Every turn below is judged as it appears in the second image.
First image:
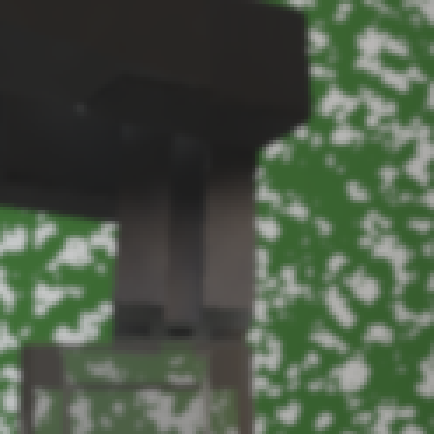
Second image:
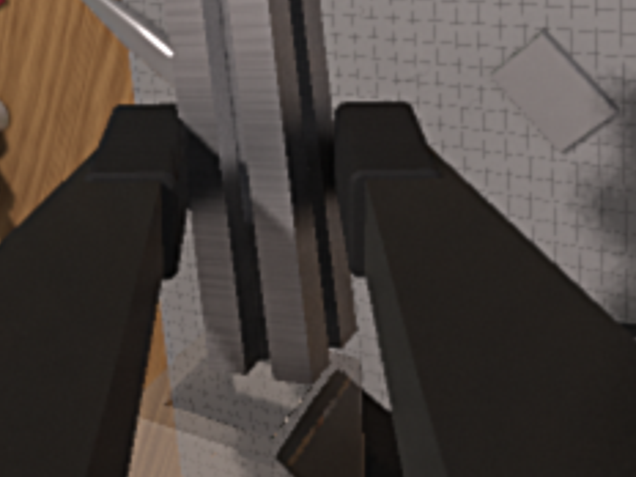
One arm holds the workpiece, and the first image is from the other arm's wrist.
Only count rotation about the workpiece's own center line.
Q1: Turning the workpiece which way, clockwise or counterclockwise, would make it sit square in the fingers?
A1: Counterclockwise
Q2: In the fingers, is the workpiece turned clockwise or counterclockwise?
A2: Clockwise
